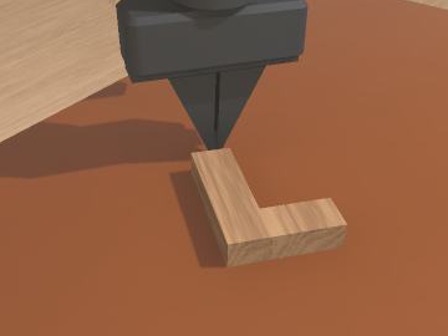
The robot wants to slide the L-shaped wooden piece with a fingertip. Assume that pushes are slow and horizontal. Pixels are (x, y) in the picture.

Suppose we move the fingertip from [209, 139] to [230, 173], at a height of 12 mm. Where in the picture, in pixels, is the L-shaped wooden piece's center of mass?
[251, 210]

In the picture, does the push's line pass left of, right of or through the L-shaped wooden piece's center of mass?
Through it

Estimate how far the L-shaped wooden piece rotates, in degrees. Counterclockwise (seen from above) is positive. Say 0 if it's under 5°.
0
